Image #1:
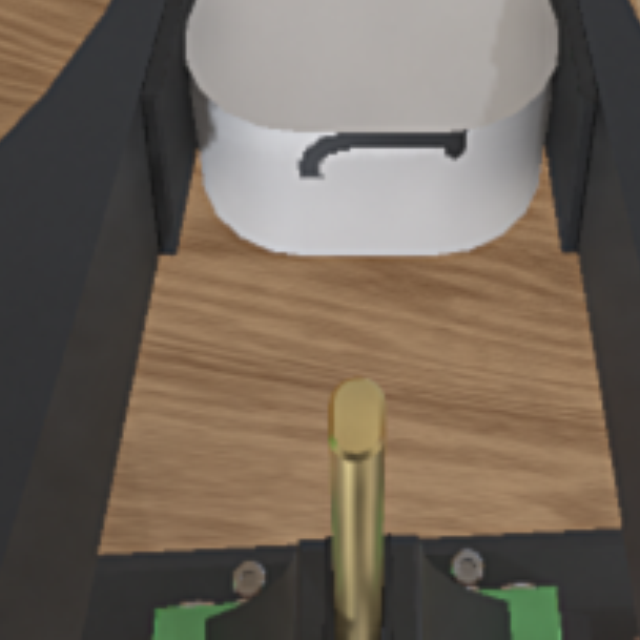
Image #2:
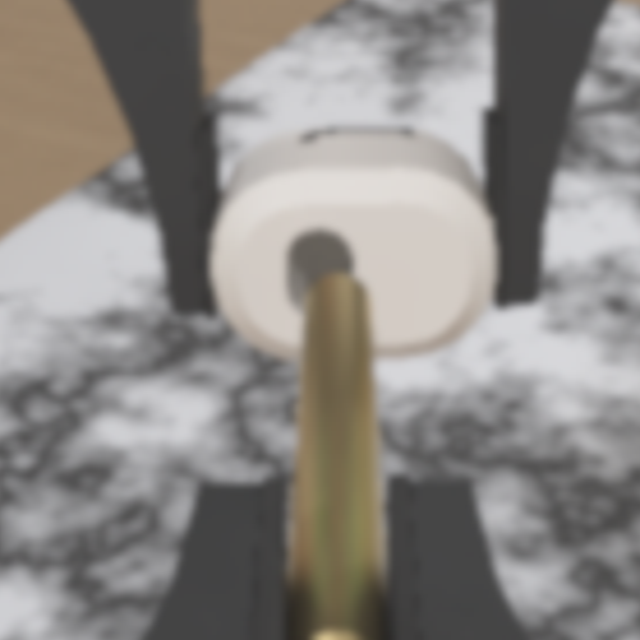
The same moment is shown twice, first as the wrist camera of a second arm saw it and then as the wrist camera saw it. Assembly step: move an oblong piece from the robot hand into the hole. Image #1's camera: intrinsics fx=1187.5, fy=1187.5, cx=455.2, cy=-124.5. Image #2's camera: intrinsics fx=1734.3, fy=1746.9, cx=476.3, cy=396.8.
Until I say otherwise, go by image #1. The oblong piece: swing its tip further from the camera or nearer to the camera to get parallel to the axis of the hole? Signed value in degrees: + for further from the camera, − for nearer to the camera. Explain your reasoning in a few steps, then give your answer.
Tip at (357, 415)
30 mm back along its center line: (358, 555)
If it were straight, that would be at (358, 555)
The difference has a component of 0.0 px nearer to the camera
At about 10.38 px/mm, that's 0.0 / 10.38 = 0.0 mm
Its rear end leans asin(0.0 / 30) = 0° that way
=> 0
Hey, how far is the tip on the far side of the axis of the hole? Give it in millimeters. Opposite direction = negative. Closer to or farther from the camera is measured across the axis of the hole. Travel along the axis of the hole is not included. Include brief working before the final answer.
Image #1: tip at (357, 415), hole at (333, 172)
Image #2: tip at (338, 320), hole at (320, 275)
Let g be the gap along the axis, d the offset away from image #1's camera, and s the offset to the right in image #1
s ≈ 1.6 mm
In image #1 it looks 20.7 mm out along the axis: 0.6 g - 0.8 d + 0.01 s = 20.7
In image #2 it looks 3.2 mm out along the axis: 0.34 g + 0.94 d - 0.02 s = 3.2
Solving: g = 26.3 mm, d = -6.1 mm
=> -6.1
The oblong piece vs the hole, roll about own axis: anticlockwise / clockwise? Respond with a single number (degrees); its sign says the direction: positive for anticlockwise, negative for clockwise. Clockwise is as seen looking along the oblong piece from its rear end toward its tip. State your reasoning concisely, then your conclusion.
Across its tip, its midline runs from (333, 416) to (380, 414)
Matched to the hole, that would run from (333, 415) to (380, 415)
So it's rolled about 1° clockwise
=> -1
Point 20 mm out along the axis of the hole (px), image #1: (337, 312)
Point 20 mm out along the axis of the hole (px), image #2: (317, 363)
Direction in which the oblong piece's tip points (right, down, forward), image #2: [-0.07, -0.41, 0.91]
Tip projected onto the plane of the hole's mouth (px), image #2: (339, 208)
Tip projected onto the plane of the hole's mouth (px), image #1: (355, 240)
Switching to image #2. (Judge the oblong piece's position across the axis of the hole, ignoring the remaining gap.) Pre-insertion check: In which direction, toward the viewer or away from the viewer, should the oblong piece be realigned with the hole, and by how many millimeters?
Away from the viewer, 6.2 mm
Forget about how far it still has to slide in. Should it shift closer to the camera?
No
